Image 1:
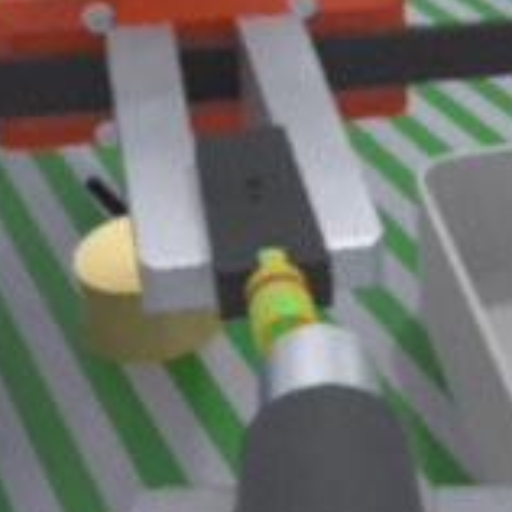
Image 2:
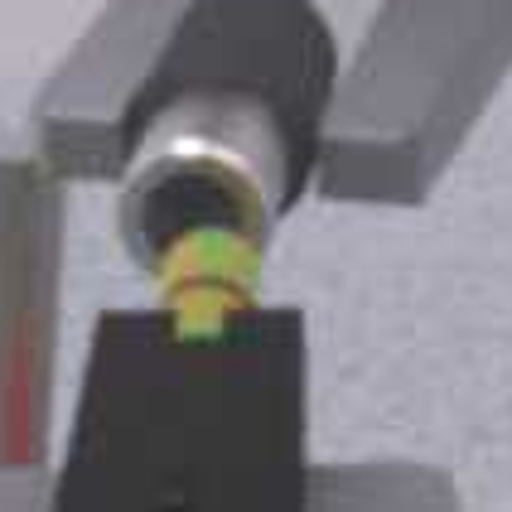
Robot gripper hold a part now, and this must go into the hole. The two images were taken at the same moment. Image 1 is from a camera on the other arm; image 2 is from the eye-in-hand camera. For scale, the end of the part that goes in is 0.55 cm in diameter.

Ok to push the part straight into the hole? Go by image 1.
Not yet. Tilt the part's back end 6° right, pivoting on its leading end. Shift the part 2.1 mm right. Then guide it straight in.
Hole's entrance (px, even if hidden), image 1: (317, 373)
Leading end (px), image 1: (289, 341)
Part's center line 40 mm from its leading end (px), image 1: (243, 160)
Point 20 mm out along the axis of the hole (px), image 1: (305, 257)
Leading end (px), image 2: (212, 272)
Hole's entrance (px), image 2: (192, 219)
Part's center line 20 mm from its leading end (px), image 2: (189, 471)
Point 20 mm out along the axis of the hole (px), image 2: (126, 392)
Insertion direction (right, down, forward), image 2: [0.08, -0.27, 0.96]
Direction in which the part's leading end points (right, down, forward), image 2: [-0.02, -0.27, 0.96]
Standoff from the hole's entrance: 5.9 mm
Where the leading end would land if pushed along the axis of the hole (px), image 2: (227, 227)
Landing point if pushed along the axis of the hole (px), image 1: (291, 379)
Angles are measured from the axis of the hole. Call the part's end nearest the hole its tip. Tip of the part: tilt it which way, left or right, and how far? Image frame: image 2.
6° to the right
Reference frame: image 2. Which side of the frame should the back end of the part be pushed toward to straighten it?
Left
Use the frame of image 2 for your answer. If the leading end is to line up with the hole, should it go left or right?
Left
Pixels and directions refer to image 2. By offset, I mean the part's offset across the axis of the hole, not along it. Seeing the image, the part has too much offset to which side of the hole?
The right
